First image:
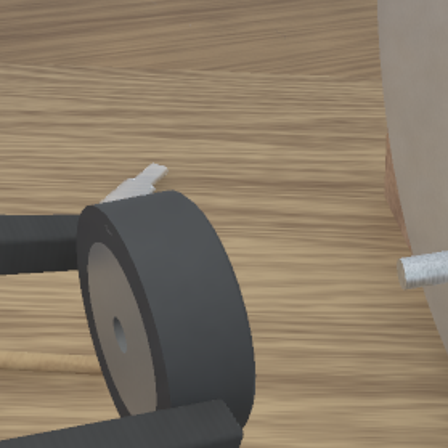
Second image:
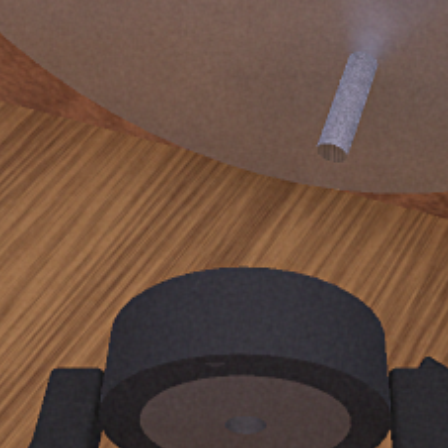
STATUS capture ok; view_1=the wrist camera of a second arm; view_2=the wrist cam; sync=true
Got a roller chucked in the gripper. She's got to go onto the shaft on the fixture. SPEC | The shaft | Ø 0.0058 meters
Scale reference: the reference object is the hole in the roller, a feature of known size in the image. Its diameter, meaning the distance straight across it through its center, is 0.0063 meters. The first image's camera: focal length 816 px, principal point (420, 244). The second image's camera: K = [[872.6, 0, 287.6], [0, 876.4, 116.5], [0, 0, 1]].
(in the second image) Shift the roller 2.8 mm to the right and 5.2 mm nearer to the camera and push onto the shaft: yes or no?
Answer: No. Swing the roller's rear end 16° to the left and 11° further from the camera, pivoting on its leading end. Then make that move, and slide it straight on.

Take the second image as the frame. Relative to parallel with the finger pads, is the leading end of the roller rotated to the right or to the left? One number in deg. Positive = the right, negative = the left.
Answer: 0
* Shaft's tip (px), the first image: (401, 274)
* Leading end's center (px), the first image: (200, 312)
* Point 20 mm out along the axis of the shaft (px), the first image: (291, 292)
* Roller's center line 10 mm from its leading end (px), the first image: (144, 328)
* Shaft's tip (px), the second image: (331, 152)
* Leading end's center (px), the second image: (248, 340)
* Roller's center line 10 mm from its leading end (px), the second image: (246, 398)
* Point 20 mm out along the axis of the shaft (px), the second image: (298, 249)
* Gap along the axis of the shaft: 35.8 mm
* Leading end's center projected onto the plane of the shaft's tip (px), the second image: (312, 161)
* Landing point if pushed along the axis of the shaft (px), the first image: (394, 280)

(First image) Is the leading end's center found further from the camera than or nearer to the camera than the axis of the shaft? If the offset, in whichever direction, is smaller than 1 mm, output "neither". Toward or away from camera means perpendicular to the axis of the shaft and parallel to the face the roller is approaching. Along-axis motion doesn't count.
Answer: Further

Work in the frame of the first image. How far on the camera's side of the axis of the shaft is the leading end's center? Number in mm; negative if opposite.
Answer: -5.8
